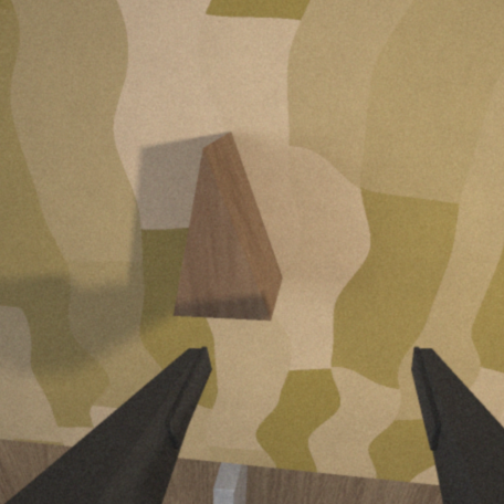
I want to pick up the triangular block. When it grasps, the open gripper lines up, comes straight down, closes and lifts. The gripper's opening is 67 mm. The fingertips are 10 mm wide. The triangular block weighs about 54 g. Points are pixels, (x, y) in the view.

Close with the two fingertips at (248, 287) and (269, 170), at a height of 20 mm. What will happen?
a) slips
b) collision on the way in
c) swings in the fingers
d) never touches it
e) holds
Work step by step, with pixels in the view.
Way in: a finger hits the triangular block at (228, 310).
Answer: b
